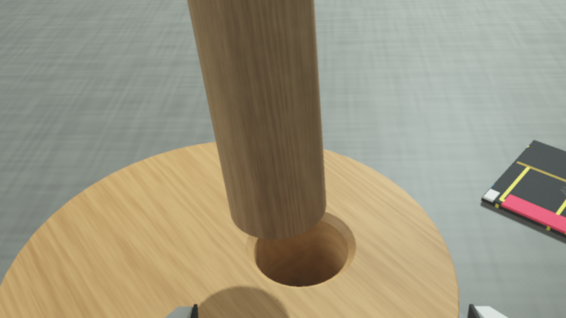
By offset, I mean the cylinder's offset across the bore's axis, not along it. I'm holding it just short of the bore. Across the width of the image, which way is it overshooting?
To the left.
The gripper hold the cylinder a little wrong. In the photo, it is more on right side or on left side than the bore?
Left side
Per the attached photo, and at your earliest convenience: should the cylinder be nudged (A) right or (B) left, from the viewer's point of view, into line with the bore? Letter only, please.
A
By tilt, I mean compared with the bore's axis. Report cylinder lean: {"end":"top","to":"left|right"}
{"end":"top","to":"left"}
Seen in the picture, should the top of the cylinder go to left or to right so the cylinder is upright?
right
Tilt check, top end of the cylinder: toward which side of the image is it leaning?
Left
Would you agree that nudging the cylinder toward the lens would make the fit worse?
Yes
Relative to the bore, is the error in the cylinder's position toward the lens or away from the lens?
Toward the lens
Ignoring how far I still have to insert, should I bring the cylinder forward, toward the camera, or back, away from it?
I should bring it back.
